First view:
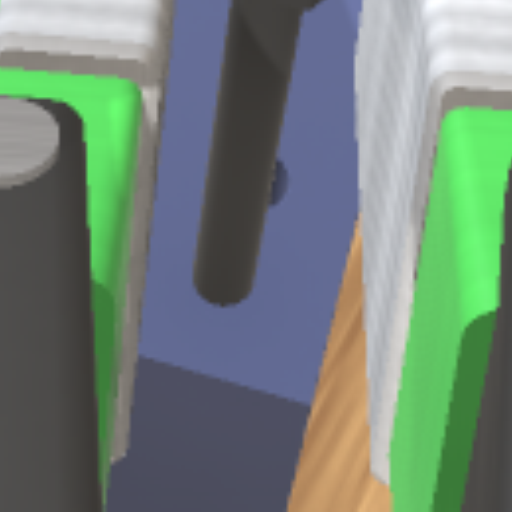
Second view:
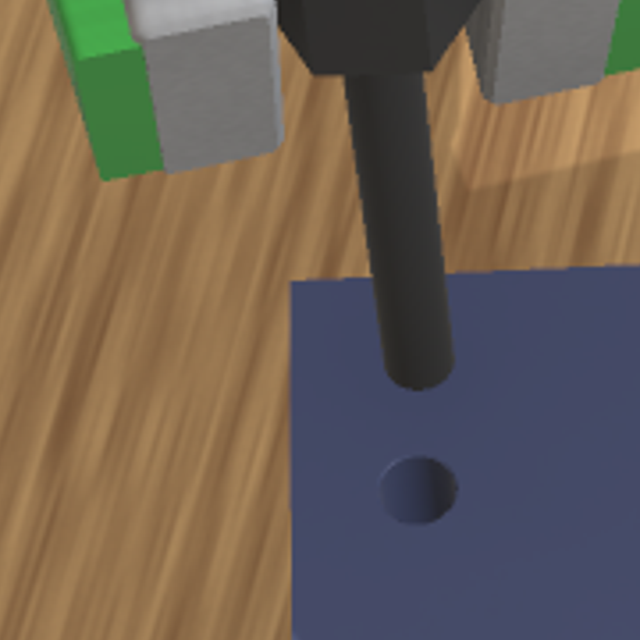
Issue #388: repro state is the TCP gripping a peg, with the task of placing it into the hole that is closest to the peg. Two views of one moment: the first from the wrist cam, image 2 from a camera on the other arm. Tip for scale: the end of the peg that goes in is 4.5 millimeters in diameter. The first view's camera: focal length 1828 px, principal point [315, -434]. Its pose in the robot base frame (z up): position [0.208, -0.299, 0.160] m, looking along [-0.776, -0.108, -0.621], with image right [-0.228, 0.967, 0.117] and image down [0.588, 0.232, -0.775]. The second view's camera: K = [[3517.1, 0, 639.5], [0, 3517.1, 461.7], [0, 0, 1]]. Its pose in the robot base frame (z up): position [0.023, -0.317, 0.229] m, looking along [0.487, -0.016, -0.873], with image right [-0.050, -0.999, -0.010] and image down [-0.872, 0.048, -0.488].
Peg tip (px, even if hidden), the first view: [222, 281]
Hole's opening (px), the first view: [258, 179]
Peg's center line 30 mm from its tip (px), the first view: [263, 23]
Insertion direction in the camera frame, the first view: [-0.12, 0.78, 0.62]
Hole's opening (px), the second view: [417, 489]
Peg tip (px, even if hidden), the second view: [419, 365]
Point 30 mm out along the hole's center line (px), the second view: [381, 226]
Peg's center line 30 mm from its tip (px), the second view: [385, 91]
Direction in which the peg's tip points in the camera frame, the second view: [0.01, 0.49, 0.87]
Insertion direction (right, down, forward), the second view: [0.01, 0.49, 0.87]
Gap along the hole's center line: 0.0002 m
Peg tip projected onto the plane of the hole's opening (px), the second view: [419, 366]
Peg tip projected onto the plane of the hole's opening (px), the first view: [222, 282]
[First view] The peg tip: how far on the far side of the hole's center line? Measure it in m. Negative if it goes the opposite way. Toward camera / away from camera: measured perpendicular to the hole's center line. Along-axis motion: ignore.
-0.0088
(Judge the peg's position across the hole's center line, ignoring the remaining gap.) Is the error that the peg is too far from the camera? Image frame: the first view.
No
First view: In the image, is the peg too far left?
Yes
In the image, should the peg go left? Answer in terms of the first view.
No
